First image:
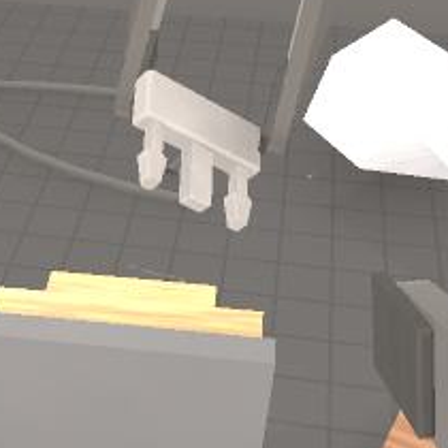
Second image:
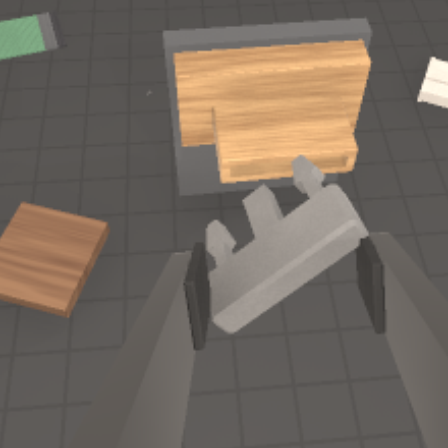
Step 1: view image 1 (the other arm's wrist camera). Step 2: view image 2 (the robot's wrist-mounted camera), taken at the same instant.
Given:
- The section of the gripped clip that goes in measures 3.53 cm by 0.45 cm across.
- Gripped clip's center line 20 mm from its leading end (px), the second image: (275, 242)
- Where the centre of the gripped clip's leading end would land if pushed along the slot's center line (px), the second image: (246, 138)
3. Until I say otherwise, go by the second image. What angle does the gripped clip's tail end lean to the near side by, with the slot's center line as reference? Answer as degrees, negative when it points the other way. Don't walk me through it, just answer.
18
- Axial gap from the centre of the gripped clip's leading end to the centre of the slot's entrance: 21 mm
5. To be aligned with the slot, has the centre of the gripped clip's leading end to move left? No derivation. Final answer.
No
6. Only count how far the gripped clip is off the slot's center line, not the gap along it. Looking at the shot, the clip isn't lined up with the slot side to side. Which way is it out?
Left
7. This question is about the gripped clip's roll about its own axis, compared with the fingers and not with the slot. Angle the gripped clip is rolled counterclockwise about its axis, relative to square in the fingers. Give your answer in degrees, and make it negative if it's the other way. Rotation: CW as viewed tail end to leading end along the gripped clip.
31
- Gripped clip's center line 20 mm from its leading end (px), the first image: (197, 144)
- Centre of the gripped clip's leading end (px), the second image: (257, 196)
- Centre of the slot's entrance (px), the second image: (289, 166)
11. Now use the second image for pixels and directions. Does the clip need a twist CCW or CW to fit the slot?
It needs a 36° twist CW.
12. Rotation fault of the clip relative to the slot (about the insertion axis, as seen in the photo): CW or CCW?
CCW
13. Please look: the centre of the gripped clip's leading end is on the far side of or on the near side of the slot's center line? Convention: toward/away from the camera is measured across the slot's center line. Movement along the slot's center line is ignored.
Near side
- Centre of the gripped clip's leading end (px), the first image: (194, 205)
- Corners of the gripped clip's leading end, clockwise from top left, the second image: (206, 226), (301, 153), (311, 164), (216, 236)
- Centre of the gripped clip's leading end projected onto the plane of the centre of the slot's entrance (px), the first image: (188, 254)
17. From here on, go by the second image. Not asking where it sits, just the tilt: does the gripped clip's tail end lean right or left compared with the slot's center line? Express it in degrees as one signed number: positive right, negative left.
7
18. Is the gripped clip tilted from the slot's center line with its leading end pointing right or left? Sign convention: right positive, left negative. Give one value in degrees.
-7
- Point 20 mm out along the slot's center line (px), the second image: (301, 220)
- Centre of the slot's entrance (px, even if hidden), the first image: (132, 293)
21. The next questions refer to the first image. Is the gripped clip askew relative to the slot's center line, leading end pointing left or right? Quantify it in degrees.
5° right
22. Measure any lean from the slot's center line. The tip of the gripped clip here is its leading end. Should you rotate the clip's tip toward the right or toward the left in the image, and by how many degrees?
Toward the left, 5°
